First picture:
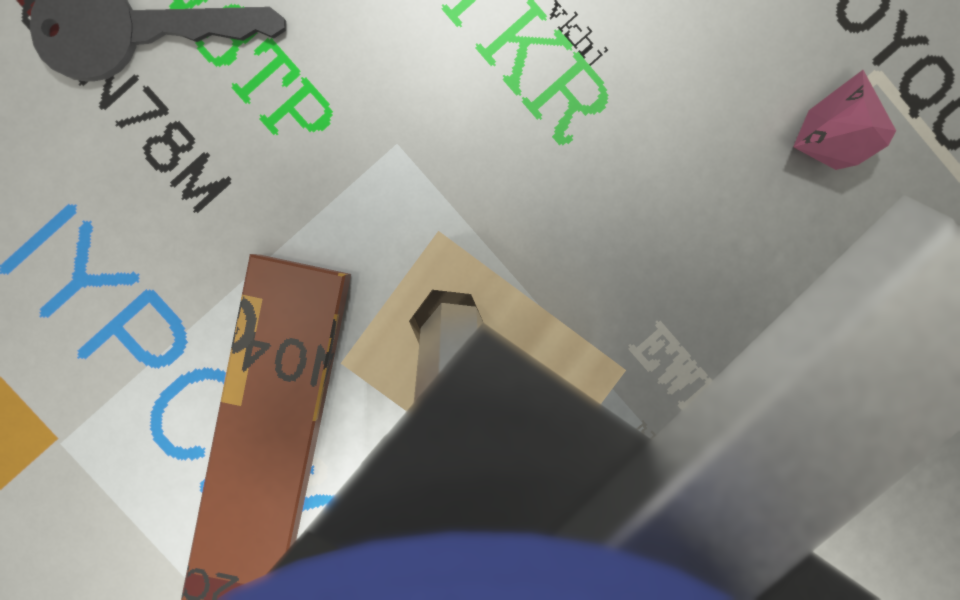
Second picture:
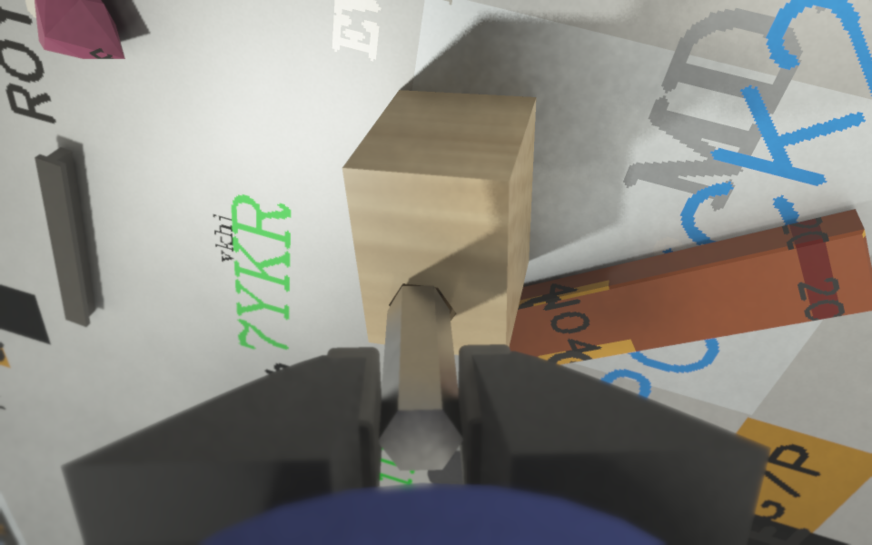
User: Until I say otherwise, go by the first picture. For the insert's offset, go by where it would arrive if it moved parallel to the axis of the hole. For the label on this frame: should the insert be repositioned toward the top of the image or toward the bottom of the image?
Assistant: Top
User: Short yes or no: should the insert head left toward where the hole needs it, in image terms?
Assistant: Yes
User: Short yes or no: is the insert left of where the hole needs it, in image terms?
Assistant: No
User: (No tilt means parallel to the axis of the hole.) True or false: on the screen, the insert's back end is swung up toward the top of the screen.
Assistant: False
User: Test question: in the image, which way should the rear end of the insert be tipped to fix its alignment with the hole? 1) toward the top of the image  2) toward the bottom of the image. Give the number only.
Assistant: 1
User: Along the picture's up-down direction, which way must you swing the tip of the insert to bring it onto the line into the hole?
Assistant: Downward
